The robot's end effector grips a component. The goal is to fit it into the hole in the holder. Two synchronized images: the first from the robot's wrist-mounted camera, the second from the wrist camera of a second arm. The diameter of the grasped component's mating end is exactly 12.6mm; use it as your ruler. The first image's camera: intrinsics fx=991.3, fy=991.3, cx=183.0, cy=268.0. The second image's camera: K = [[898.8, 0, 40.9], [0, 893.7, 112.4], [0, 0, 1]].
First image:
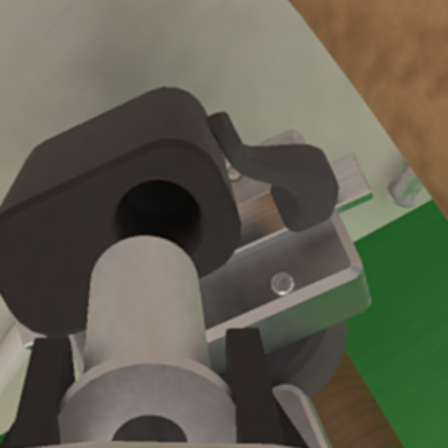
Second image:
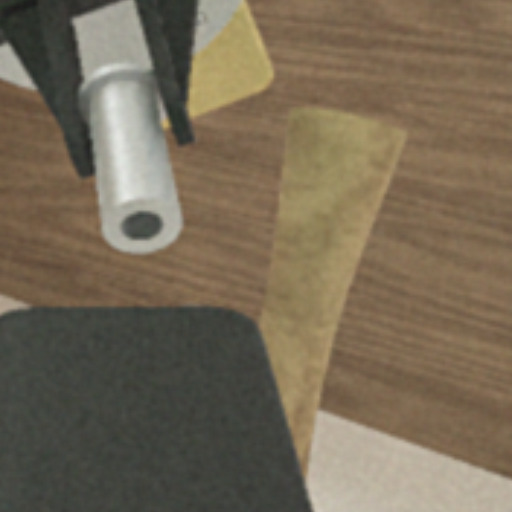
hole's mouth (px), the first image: (158, 223)
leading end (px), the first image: (144, 285)
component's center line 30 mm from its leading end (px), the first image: (149, 431)
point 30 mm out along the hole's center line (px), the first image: (157, 298)
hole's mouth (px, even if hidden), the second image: (172, 357)
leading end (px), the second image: (142, 226)
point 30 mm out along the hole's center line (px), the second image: (147, 211)
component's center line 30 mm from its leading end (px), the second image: (123, 108)
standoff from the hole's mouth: 28.3 mm
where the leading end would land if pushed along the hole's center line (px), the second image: (164, 365)
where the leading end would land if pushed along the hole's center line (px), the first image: (147, 217)
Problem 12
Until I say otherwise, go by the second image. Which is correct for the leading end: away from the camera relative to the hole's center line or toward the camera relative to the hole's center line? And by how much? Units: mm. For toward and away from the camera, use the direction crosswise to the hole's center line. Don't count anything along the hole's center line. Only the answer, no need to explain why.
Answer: away, 1.3 mm
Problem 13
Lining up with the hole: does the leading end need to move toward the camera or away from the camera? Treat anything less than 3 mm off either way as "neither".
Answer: neither
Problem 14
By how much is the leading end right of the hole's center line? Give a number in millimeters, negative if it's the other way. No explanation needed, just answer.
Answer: -1.2
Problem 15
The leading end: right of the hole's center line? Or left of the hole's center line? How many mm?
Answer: left, 1.2 mm
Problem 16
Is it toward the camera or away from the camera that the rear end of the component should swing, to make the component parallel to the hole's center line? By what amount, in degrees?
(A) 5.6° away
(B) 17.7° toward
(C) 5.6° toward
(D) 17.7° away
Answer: A
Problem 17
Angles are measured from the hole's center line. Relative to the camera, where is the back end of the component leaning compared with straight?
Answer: Toward the camera
